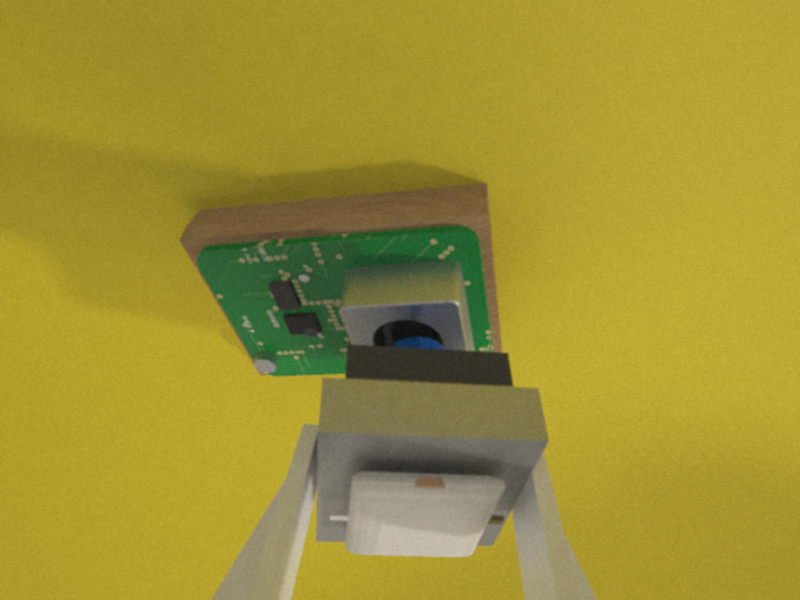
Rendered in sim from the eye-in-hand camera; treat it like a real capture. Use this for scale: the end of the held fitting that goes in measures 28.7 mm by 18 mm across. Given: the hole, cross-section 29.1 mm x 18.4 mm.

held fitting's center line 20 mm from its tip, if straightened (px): (408, 428)
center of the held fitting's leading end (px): (413, 367)
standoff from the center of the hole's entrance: 5.4 mm
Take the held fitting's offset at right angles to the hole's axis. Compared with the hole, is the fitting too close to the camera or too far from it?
Too close
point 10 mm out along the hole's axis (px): (408, 381)
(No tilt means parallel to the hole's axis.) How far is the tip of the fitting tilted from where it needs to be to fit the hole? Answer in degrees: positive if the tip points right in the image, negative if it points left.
-5°
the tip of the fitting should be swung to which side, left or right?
right
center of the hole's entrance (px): (410, 353)
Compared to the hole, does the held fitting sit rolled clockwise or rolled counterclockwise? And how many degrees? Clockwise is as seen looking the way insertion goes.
16° clockwise
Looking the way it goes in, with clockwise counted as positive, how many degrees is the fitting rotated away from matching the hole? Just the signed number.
+16
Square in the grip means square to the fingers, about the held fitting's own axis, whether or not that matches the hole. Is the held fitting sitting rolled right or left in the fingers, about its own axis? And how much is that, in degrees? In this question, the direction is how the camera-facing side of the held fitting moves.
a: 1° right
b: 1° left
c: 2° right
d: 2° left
c
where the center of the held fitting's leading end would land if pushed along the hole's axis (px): (414, 351)
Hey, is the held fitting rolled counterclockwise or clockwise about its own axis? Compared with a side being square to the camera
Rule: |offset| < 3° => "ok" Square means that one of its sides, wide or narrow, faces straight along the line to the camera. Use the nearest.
clockwise
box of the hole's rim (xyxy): [375, 322, 444, 381]
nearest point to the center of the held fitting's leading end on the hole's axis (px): (409, 368)
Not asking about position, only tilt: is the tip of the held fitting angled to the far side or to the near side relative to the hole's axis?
far side
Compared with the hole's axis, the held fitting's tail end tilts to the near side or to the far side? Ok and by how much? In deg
2° to the near side
